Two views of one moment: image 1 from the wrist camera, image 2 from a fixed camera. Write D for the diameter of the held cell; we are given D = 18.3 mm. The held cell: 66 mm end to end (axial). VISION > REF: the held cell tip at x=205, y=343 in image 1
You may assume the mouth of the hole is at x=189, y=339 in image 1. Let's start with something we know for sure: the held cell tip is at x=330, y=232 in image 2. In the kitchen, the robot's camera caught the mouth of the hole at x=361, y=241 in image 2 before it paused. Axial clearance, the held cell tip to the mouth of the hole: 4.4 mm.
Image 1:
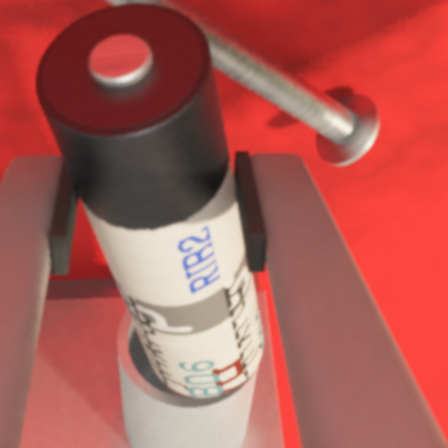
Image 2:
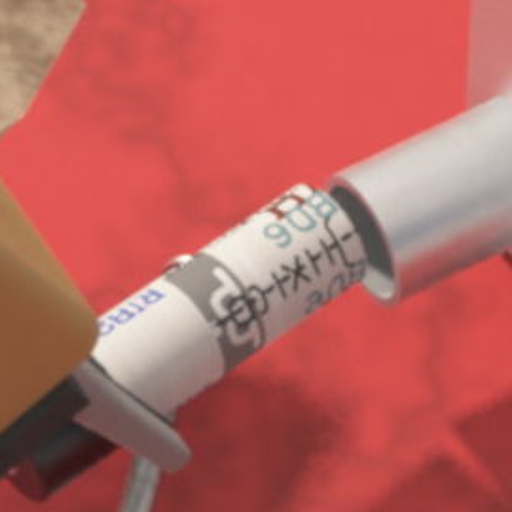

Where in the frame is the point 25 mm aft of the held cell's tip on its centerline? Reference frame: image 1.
x=181, y=263

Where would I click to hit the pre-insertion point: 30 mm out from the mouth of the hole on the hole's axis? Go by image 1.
x=193, y=240

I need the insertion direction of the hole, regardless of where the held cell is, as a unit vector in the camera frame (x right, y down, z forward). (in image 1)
[0.00, 0.57, 0.82]

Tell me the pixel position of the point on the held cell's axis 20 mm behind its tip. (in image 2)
x=235, y=296

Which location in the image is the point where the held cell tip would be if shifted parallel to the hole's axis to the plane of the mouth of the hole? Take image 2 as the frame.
x=353, y=220

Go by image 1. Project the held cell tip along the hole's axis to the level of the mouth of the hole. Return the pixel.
x=204, y=355

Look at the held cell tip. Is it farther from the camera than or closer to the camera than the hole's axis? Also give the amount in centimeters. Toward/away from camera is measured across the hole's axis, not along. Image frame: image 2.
0.1 cm closer

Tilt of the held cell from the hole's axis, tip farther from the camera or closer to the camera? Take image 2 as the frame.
Farther

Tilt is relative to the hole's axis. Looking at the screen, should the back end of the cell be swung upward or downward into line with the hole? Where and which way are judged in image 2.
upward

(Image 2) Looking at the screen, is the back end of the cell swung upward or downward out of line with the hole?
downward

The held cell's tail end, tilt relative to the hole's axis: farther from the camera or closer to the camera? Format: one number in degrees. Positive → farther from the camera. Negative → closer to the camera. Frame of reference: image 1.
-1.4

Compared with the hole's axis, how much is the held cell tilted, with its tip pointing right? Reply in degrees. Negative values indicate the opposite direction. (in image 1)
9.5

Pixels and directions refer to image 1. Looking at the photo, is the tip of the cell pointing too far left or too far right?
It's pointing too far right.
